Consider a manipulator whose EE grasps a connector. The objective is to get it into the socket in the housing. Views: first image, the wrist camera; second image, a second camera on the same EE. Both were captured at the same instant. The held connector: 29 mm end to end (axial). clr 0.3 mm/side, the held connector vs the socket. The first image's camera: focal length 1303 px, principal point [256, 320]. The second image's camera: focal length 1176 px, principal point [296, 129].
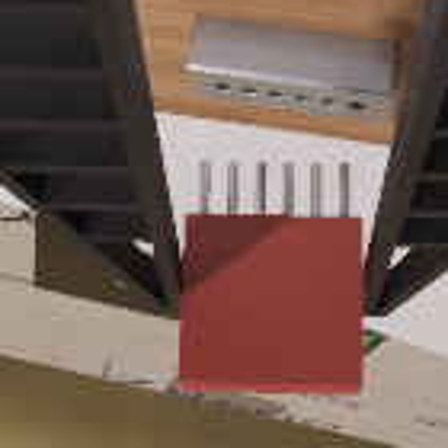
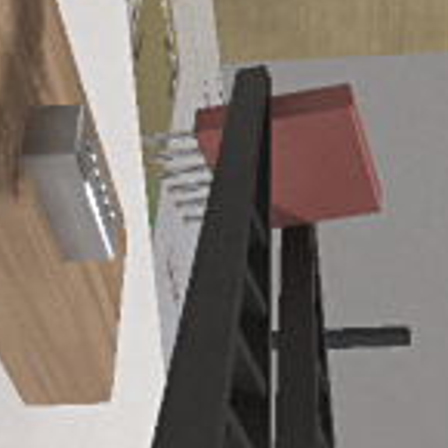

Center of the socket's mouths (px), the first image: [289, 97]
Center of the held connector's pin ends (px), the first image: [275, 163]
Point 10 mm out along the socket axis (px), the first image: [274, 168]
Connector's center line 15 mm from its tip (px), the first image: [272, 277]
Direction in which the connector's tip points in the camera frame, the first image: [0.02, -0.96, 0.27]
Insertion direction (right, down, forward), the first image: [0.20, -0.95, 0.25]
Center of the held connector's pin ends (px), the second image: [165, 182]
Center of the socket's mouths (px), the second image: [99, 185]
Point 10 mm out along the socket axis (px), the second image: [169, 182]
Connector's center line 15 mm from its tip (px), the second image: [267, 165]
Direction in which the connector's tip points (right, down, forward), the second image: [-0.97, 0.16, 0.17]
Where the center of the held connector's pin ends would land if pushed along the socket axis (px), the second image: [99, 185]
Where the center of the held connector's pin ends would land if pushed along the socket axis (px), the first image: [289, 96]

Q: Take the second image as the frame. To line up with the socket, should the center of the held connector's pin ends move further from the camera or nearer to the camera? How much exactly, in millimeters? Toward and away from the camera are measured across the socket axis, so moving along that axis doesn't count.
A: 0.0 mm

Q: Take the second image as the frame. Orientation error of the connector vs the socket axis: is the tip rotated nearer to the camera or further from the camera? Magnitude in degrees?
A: Further, 8 degrees

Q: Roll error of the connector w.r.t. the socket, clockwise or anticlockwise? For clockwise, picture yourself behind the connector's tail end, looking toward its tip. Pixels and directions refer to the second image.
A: Clockwise

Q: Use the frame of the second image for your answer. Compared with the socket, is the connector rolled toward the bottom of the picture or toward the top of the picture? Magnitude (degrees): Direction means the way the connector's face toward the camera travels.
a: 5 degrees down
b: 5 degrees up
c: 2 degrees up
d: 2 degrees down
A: b
